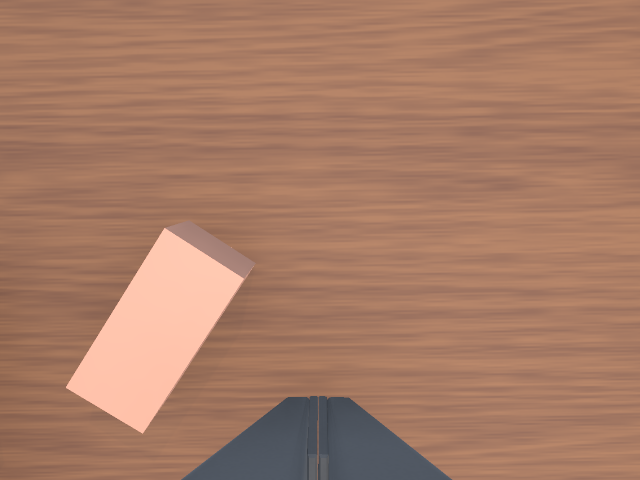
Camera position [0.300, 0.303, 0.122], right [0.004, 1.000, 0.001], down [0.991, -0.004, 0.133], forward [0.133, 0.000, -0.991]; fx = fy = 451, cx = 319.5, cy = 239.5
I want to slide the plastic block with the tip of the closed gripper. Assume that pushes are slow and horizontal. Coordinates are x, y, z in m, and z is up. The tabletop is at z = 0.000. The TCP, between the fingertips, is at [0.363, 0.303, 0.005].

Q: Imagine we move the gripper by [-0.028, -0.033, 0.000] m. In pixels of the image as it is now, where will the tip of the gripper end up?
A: [195, 310]

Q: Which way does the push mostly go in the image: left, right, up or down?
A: left

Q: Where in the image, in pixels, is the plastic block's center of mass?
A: [167, 321]

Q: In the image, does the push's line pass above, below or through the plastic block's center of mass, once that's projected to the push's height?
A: Above it

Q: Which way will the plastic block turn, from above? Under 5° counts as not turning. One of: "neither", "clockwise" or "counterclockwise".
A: counterclockwise

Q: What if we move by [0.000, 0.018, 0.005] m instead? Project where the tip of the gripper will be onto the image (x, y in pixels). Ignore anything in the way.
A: [385, 417]
